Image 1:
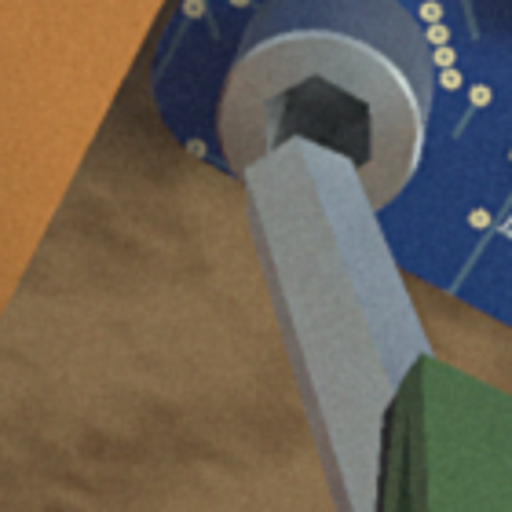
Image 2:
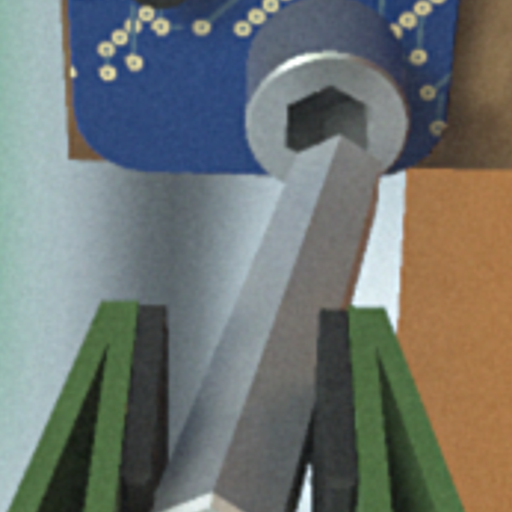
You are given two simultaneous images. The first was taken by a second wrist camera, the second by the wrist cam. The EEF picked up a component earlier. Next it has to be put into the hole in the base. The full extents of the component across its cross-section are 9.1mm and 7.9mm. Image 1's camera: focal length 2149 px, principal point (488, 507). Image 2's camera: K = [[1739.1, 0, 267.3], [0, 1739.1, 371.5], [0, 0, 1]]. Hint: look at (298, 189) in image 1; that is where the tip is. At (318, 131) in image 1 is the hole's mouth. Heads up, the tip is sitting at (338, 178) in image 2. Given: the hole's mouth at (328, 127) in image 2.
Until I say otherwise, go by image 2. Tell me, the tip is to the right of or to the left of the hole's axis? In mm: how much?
right, 1 mm
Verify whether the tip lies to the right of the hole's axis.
yes
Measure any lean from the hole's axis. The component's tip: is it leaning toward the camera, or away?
away
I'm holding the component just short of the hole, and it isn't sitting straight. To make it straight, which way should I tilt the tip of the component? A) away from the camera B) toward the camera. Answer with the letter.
B
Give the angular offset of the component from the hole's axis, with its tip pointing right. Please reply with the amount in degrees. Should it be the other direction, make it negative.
+7
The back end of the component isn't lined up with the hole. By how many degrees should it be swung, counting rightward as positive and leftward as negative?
+7°
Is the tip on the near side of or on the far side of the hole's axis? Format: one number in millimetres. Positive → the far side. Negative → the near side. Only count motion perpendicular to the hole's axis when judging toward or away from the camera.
0
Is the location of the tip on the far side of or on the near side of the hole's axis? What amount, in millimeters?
0 mm
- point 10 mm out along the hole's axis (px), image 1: (301, 186)
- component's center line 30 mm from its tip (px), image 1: (368, 385)
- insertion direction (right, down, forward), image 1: [0.06, -0.55, 0.83]
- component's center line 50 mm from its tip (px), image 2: (257, 417)
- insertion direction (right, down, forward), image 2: [0.00, -0.63, 0.77]
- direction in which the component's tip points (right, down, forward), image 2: [0.15, -0.42, 0.89]
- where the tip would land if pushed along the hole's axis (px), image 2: (335, 127)
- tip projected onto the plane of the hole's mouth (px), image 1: (314, 138)
